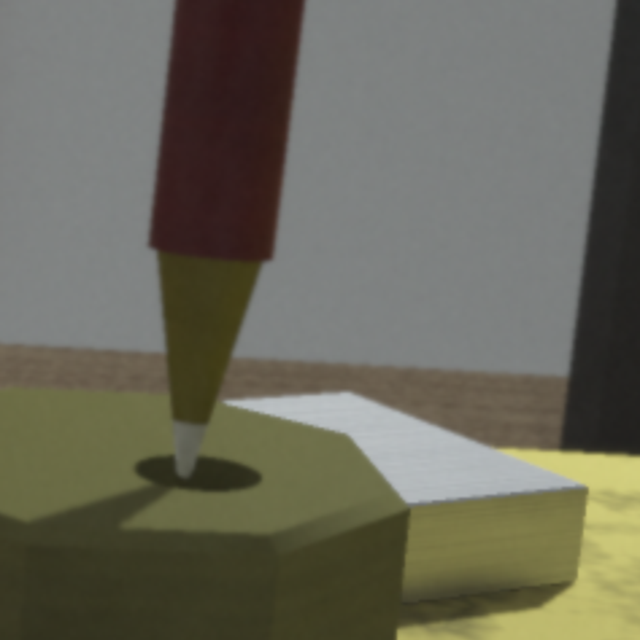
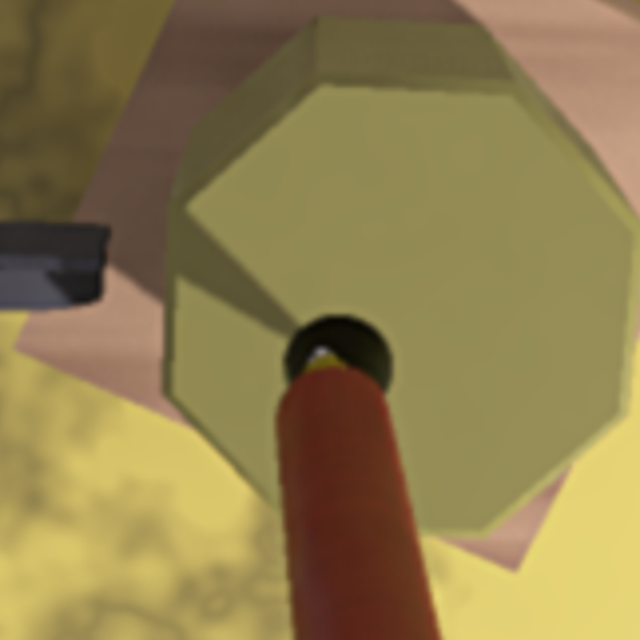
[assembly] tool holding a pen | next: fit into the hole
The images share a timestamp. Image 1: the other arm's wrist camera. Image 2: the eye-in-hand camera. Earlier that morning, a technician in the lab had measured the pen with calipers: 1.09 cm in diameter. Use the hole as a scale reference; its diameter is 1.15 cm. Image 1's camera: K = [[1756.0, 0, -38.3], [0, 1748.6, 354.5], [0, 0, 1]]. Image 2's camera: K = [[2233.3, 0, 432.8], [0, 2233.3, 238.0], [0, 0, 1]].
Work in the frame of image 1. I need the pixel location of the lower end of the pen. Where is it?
(184, 475)
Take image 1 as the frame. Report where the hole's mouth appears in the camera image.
(197, 472)
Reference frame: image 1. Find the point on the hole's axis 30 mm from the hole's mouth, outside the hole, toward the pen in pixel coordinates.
(224, 136)
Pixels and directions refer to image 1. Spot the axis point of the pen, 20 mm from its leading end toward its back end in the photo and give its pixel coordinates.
(210, 250)
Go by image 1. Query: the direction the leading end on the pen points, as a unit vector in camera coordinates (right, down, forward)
[-0.09, 0.98, 0.17]
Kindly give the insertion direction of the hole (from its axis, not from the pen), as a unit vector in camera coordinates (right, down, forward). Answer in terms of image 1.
[-0.05, 0.97, 0.22]
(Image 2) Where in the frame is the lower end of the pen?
(321, 354)
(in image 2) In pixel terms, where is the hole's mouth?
(338, 367)
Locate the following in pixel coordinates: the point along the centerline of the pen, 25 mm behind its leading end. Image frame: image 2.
(335, 440)
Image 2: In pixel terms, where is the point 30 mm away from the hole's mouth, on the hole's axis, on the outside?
(340, 460)
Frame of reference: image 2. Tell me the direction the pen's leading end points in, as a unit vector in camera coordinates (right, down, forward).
[-0.10, -0.27, 0.96]
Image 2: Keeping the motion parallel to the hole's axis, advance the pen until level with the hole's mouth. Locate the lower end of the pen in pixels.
(321, 353)
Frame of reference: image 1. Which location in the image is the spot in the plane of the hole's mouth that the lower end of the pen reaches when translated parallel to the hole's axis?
(183, 477)
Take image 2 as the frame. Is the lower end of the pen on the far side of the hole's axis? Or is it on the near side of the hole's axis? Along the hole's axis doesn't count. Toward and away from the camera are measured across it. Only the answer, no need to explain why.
near side
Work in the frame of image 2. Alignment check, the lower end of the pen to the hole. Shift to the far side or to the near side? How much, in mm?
far side, 1.5 mm
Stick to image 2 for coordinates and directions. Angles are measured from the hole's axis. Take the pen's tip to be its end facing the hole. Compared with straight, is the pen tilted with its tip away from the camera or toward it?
It's tilted with its tip toward the camera.
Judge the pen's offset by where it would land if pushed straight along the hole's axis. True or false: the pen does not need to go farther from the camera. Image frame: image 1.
False
